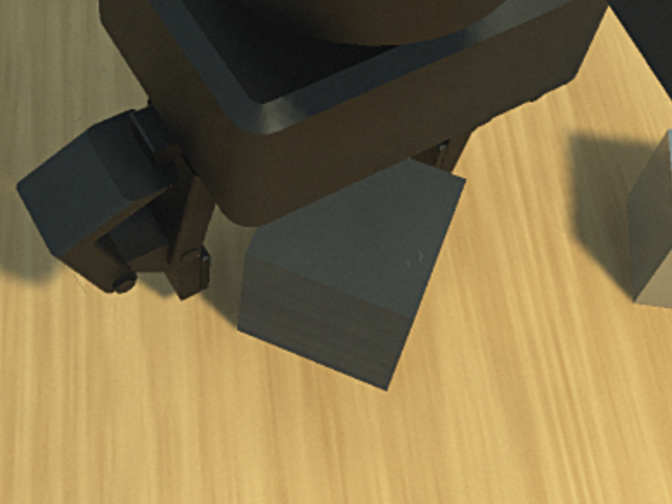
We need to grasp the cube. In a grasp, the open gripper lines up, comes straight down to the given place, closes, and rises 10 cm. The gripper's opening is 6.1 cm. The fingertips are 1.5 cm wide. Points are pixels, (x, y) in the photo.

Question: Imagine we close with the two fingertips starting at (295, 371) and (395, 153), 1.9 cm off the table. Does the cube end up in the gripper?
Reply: Yes.
